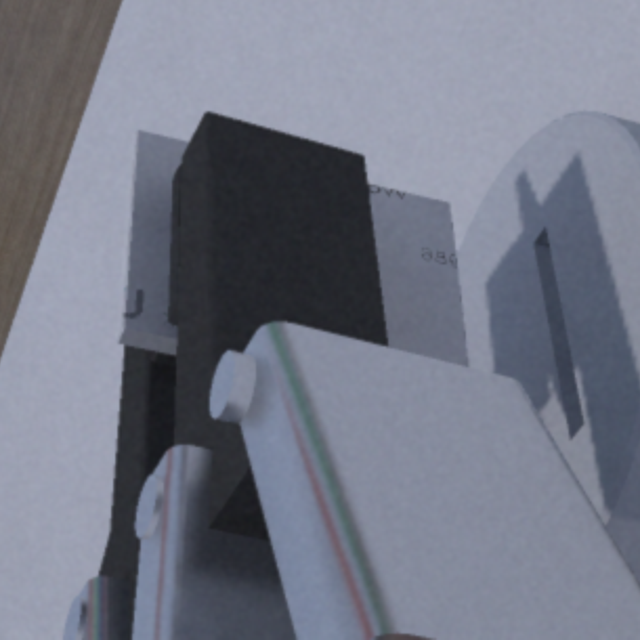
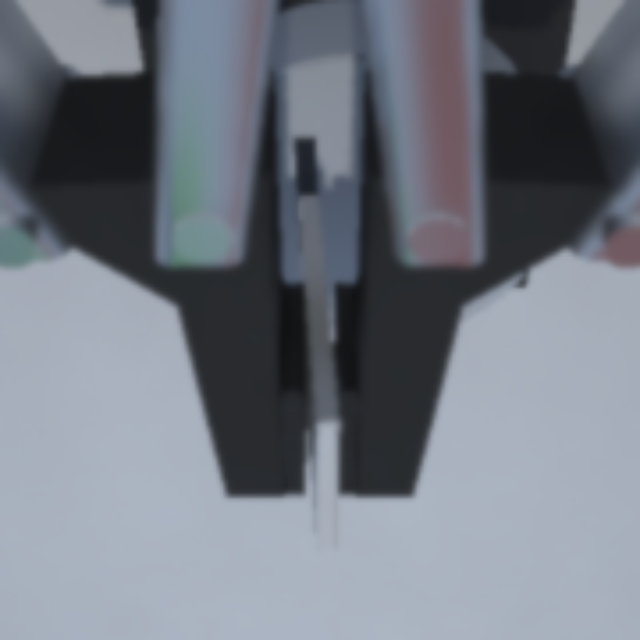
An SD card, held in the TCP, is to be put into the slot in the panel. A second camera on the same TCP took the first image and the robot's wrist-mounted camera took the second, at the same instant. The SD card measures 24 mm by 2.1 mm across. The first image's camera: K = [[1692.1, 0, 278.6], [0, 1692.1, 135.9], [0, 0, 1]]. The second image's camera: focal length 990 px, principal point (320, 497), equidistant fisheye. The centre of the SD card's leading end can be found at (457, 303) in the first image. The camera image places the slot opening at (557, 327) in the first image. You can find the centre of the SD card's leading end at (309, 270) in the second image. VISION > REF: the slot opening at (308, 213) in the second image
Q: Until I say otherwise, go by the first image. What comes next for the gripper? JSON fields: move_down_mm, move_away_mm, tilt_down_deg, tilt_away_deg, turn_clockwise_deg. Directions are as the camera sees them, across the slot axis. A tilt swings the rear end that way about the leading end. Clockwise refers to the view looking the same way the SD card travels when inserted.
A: {"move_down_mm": 0.1, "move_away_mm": 0.0, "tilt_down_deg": -1, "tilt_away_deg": -2, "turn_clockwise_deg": -1}
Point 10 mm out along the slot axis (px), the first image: (461, 304)
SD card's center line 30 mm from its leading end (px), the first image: (148, 235)
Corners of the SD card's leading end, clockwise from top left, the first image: (451, 202), (474, 399), (465, 413), (443, 216)
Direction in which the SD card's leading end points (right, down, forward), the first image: [0.95, 0.22, 0.23]
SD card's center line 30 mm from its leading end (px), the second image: (325, 477)
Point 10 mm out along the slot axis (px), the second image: (309, 267)
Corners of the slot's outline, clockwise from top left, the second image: (293, 137), (316, 136), (320, 280), (300, 280)
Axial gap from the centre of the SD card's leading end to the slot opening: 10.4 mm
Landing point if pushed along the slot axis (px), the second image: (307, 213)
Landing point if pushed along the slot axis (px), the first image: (557, 327)

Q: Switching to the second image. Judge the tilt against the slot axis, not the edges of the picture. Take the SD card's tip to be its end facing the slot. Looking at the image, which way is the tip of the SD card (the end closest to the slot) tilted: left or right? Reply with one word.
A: left
